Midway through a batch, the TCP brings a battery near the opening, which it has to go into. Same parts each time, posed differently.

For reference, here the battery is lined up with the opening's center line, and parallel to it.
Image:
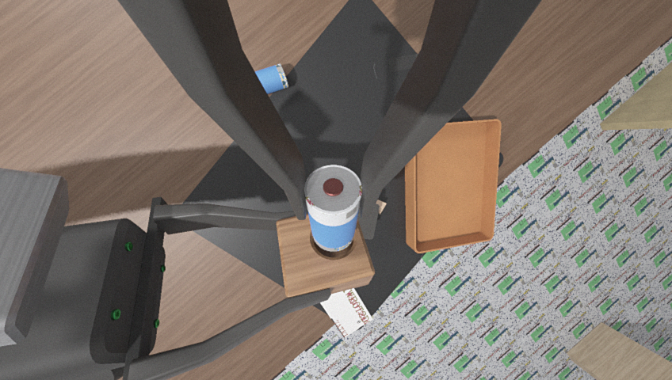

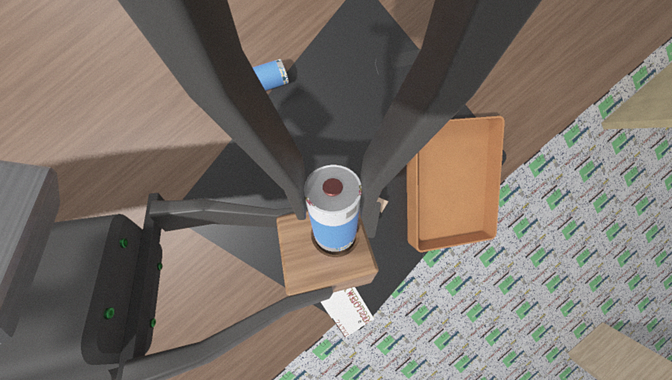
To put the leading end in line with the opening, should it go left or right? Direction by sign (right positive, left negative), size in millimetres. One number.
0

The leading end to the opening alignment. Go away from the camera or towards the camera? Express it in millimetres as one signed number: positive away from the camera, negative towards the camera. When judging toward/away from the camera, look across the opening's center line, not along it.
0

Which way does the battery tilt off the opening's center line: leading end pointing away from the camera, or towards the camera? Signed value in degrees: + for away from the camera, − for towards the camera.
0

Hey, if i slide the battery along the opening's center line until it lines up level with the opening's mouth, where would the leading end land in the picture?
(335, 232)

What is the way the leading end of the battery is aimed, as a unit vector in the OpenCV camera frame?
[0.02, 0.53, 0.85]

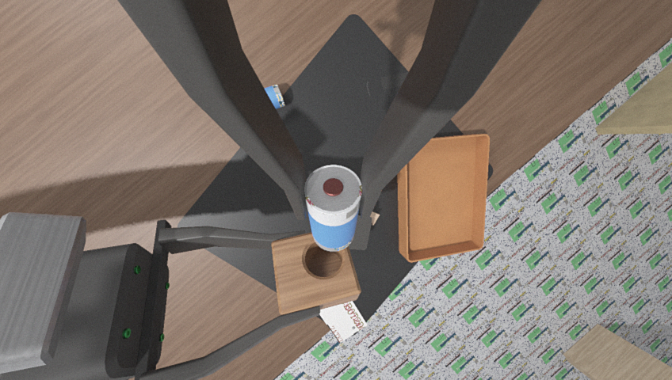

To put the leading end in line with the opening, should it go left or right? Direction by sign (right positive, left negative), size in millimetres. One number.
-7

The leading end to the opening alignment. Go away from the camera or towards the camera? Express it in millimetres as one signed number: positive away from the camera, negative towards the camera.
-7

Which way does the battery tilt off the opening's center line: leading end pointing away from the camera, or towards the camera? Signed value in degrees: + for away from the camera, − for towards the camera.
0

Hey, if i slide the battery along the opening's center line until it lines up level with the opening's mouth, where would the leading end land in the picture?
(333, 247)

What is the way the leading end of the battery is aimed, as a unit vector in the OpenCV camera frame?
[-0.01, 0.53, 0.85]

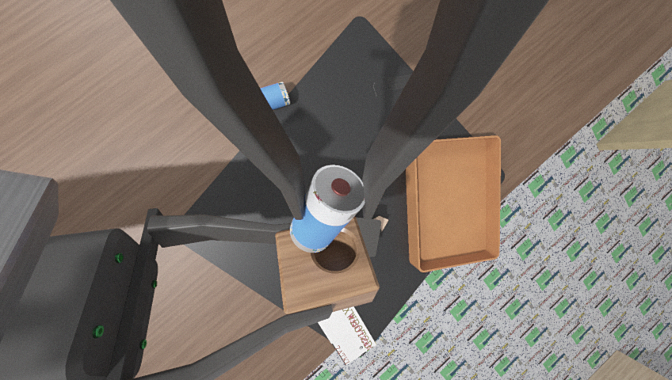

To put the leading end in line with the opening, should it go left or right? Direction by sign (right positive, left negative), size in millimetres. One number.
+14

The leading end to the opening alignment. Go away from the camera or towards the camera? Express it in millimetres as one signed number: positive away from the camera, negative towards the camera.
-9

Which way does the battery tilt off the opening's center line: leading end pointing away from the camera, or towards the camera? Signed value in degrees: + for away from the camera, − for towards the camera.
+5

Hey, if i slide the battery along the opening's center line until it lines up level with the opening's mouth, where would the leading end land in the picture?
(312, 238)

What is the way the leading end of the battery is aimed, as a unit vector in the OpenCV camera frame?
[-0.34, 0.53, 0.78]

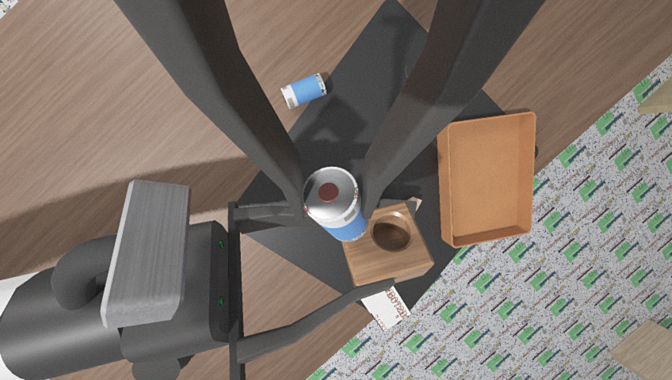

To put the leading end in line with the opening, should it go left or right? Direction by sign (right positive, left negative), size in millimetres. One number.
+29

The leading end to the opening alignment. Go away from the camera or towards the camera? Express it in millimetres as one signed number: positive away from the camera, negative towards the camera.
+8

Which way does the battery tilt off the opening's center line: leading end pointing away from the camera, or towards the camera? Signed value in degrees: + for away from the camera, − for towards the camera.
+11

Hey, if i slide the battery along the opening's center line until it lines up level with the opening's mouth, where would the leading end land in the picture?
(348, 235)

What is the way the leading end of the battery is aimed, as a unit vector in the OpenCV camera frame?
[0.21, 0.36, 0.91]
